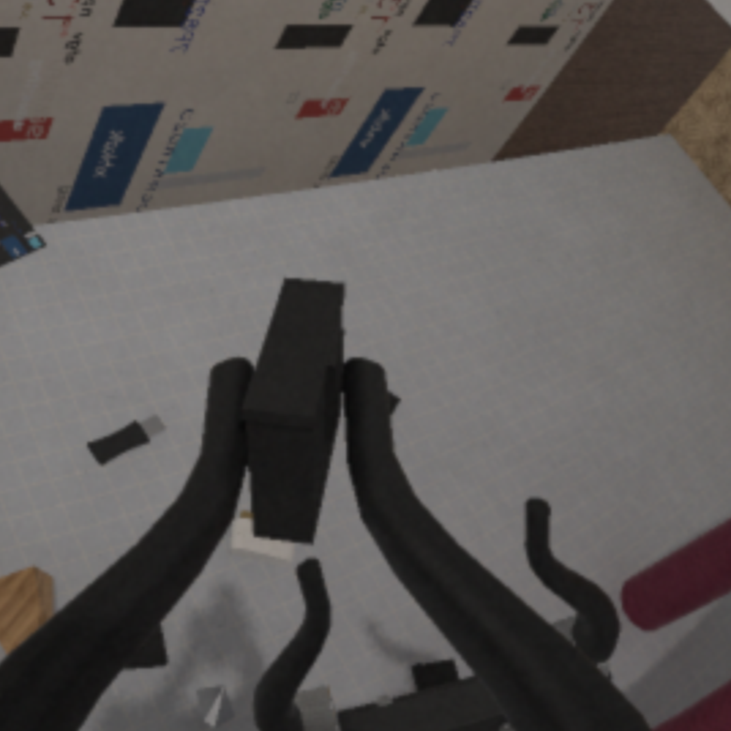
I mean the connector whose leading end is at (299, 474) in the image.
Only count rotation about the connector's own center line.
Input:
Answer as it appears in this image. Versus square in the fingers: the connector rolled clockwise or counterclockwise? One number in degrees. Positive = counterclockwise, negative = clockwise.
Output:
-10

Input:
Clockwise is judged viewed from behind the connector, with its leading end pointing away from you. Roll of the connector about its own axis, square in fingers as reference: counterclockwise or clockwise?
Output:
Clockwise

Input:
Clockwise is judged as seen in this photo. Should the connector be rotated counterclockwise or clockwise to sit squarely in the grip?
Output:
Counterclockwise

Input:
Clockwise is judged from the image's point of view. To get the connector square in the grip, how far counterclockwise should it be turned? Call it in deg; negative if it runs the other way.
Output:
10

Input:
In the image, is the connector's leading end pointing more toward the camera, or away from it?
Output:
Away
